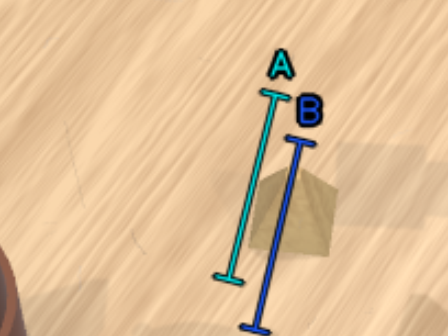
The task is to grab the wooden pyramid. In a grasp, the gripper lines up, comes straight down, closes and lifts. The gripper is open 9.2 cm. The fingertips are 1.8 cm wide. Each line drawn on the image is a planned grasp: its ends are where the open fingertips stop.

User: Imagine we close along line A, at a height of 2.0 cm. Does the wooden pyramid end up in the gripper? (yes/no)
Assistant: no
